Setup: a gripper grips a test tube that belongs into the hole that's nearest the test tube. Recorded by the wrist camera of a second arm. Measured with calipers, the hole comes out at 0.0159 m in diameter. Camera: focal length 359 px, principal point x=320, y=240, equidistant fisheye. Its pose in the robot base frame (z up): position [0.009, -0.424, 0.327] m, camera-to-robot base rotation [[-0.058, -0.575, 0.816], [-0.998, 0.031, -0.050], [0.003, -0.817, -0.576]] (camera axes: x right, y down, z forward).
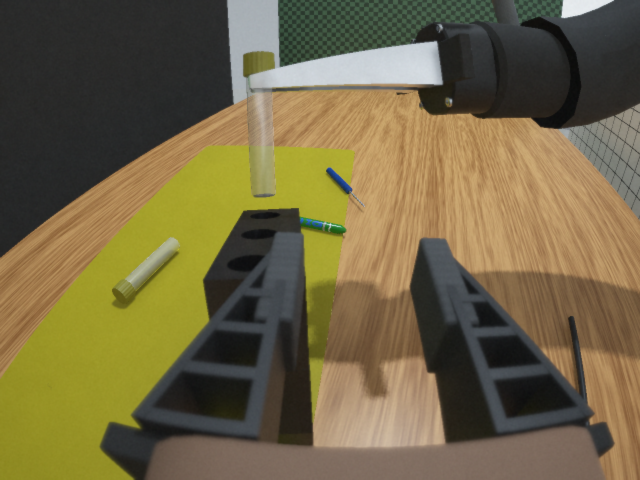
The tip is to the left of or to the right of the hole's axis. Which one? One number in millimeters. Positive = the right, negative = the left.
-0.2

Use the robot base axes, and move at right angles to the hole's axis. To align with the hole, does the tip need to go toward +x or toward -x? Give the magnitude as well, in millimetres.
Unclear from this view: somewhere between 6.0 mm -x and 4.0 mm +x. A closer look or another angle would help.

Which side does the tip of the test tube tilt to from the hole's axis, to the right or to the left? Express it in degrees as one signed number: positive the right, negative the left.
0

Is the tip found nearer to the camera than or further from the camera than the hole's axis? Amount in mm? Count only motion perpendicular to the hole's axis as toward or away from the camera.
Can't tell exactly from this view: somewhere between 6.0 mm nearer and 5.0 mm further. A closer look or another angle would help.

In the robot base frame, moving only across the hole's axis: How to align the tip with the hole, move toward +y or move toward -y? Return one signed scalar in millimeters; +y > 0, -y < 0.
-0.1

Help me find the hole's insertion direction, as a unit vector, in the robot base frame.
[-0.31, -0.01, -0.95]

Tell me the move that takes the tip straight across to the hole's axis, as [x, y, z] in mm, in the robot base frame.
[0.5, -0.1, -0.2]

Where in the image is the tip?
x=263, y=195

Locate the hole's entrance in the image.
x=265, y=215

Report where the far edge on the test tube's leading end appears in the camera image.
x=263, y=193

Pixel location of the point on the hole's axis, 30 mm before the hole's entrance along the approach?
x=262, y=157

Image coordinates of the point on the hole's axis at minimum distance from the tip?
x=264, y=195
